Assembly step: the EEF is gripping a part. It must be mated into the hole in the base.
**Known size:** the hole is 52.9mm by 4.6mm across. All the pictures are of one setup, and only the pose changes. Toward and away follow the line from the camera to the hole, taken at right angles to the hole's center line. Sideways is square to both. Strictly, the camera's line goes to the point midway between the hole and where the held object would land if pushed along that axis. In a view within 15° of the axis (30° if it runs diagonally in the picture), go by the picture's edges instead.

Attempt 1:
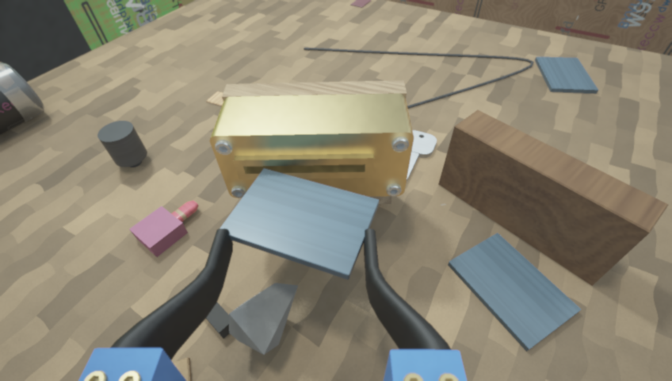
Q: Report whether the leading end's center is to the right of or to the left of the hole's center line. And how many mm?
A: 6.8 mm right
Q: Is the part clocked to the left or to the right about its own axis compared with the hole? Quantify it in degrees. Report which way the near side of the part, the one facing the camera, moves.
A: 0°
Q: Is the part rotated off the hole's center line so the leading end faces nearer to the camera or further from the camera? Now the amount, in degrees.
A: 2° nearer
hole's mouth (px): (304, 169)
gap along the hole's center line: 9.3 mm

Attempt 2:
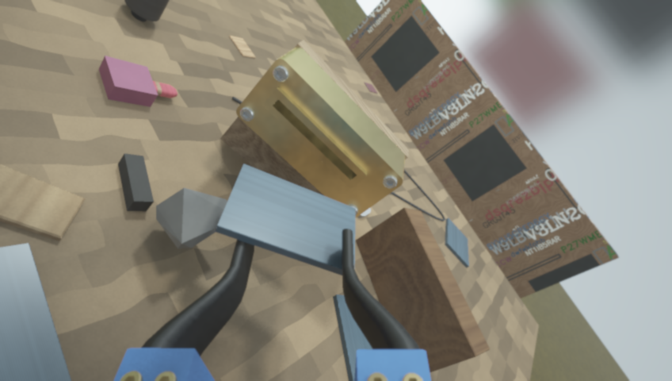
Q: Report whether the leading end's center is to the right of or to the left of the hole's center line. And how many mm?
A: 4.8 mm right
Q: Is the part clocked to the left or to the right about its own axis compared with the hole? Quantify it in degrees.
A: 17° left
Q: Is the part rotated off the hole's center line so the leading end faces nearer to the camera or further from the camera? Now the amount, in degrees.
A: 2° nearer
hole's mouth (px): (316, 141)
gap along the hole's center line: 30.5 mm

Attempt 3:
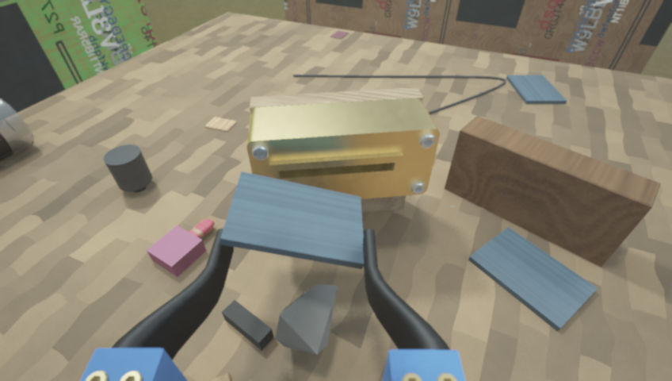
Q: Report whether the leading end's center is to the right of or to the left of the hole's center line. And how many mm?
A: 16.3 mm left
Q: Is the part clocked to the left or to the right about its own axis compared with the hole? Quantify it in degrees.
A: 16° right
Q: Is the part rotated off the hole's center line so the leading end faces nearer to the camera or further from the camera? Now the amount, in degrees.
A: 1° further
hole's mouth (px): (337, 170)
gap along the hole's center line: 10.0 mm

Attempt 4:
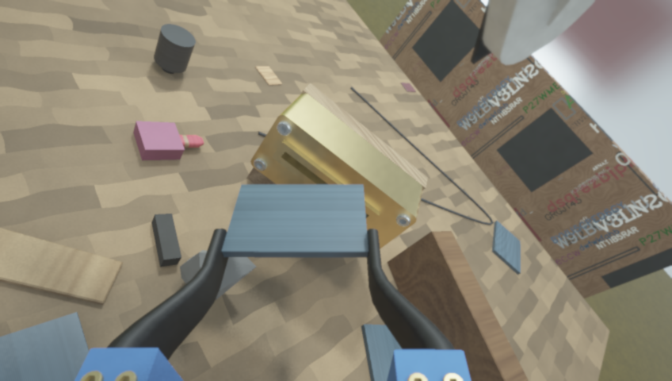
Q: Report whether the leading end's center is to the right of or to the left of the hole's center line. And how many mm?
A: 9.0 mm left
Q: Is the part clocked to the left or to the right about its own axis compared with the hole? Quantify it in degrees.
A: 34° left
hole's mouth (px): (325, 186)
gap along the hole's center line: 22.5 mm

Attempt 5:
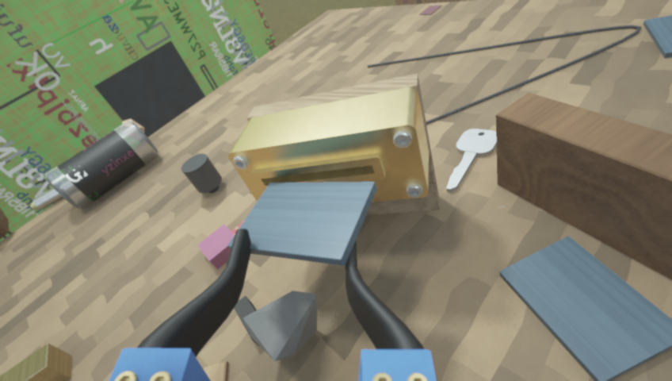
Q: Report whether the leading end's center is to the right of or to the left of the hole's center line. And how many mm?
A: 3.0 mm right
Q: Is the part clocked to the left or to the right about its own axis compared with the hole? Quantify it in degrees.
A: 4° left
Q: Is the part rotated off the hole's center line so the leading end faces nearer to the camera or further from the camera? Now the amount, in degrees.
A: 6° nearer
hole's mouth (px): (314, 176)
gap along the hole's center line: 7.4 mm

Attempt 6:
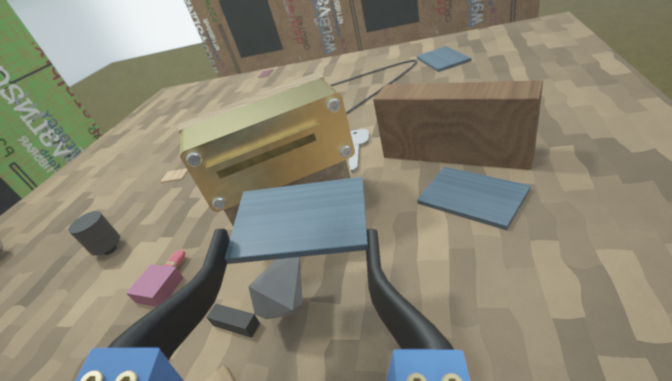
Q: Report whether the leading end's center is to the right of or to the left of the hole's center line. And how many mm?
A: 8.5 mm right
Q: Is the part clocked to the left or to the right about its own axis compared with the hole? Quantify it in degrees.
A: 3° right
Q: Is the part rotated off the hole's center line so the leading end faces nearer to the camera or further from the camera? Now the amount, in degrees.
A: 4° nearer
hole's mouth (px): (267, 155)
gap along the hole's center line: 37.3 mm

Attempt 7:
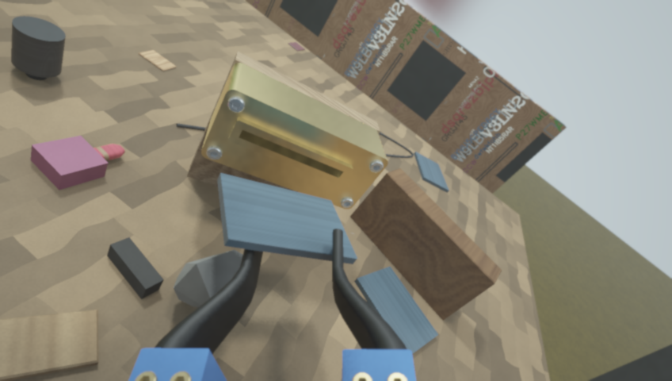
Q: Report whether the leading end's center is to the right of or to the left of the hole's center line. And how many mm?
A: 6.8 mm left
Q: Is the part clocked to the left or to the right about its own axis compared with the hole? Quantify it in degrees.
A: 0°
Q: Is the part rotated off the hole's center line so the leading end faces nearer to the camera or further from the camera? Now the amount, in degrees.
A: 2° further
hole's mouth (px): (294, 155)
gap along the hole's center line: 22.7 mm

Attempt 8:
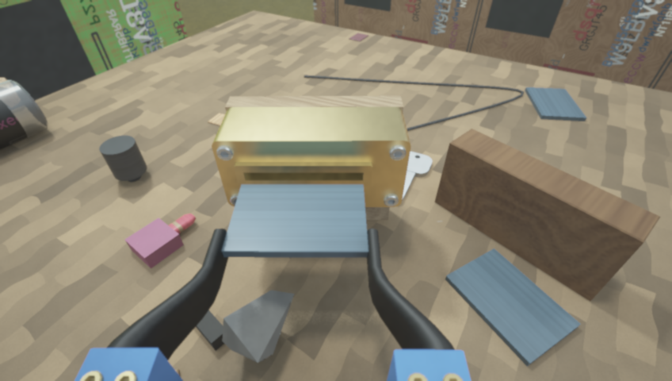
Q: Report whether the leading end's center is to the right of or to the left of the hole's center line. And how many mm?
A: 0.0 mm
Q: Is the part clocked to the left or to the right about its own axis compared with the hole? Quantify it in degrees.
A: 0°
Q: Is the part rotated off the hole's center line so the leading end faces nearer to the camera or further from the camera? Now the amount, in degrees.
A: 0°
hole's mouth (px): (303, 176)
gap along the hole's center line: 7.1 mm
